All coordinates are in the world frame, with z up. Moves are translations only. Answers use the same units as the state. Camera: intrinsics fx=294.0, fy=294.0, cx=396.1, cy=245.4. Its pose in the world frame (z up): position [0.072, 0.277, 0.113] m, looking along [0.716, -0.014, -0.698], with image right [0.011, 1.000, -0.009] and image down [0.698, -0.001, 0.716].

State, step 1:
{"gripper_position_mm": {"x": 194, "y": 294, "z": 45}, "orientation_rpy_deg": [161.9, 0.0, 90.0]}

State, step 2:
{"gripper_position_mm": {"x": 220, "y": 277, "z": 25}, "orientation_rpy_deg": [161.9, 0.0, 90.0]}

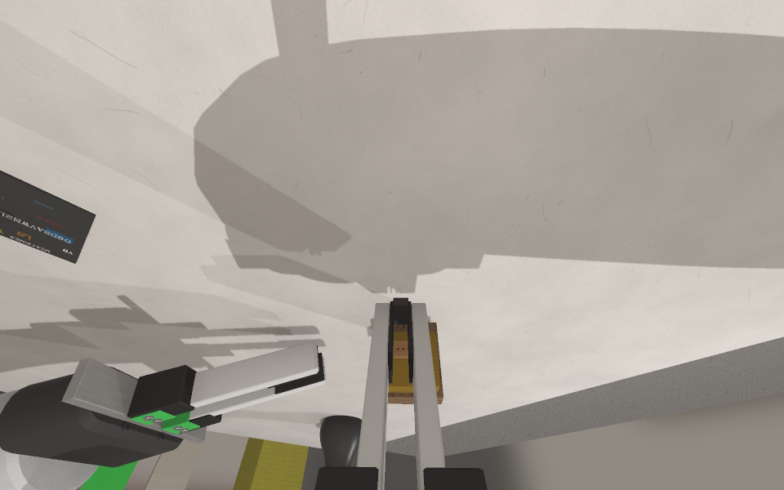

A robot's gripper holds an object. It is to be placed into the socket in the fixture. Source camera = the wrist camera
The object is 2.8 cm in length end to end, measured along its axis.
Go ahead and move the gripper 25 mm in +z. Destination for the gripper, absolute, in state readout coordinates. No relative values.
{"x": 220, "y": 277, "z": 50}
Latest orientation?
[161.9, 0.0, 90.0]
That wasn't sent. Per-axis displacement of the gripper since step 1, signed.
{"x": 26, "y": -17, "z": -20}
